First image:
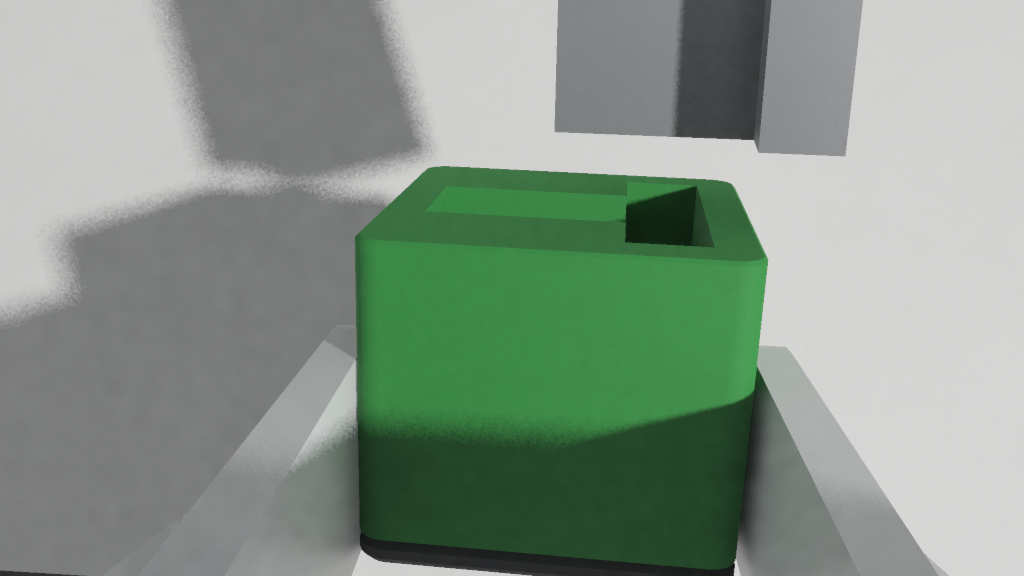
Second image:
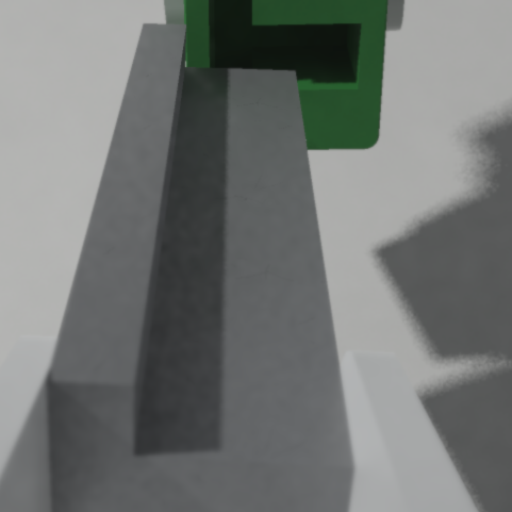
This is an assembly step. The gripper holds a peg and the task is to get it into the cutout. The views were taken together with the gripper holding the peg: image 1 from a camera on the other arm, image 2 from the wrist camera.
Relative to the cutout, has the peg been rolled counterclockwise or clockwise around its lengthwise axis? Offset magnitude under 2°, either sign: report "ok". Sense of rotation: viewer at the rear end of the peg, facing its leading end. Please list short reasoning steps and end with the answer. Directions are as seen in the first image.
Across its leading end, its midline runs from [561, 124] to [827, 134]
Matched to the cutout, that would run from [561, 125] to [825, 133]
So it's rolled about 3° clockwise
Answer: Clockwise
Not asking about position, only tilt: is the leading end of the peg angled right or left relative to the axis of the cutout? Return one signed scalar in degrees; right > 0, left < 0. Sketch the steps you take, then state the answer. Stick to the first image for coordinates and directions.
Leading end at [691, 129]
10 mm back along its center line: [697, 39]
If it were straight, that would be at [699, 39]
The difference has a component of 1.3 px left
At about 9.09 px/mm, that's 1.3 / 9.09 = 0.1 mm
Its rear end leans asin(0.1 / 10) = 1° that way, so its leading end points right
Answer: 1
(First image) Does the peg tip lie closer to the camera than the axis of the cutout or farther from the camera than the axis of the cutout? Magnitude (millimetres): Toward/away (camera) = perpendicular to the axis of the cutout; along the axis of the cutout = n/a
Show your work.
The first image: leading end at [691, 129], cutout at [568, 205]
The second image: leading end at [217, 100], cutout at [284, 57]
Let g be the gap along the axis, d the offset away from the first image's camera, and s the offset to the right in the first image
s ≈ 13.3 mm
In the first image it looks 9.3 mm out along the axis: 0.98 g + 0.22 d - 0.01 s = 9.3
In the second image it looks 6.8 mm out along the axis: 0.29 g + 0.95 d - 0.1 s = 6.8
Solving: g = 8.3 mm, d = 6.0 mm
Answer: 6.0 mm farther
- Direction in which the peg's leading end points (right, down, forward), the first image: [-0.02, 0.96, 0.29]
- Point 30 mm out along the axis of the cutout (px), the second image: [288, 107]
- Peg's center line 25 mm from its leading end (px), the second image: [215, 147]
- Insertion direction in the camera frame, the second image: [0.08, -0.50, 0.86]
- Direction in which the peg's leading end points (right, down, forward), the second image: [0.06, -0.50, 0.86]
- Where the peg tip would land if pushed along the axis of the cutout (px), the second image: [218, 87]
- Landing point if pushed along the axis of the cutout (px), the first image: [685, 200]
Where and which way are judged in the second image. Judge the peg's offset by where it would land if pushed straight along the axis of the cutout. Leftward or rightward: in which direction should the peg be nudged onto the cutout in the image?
Rightward
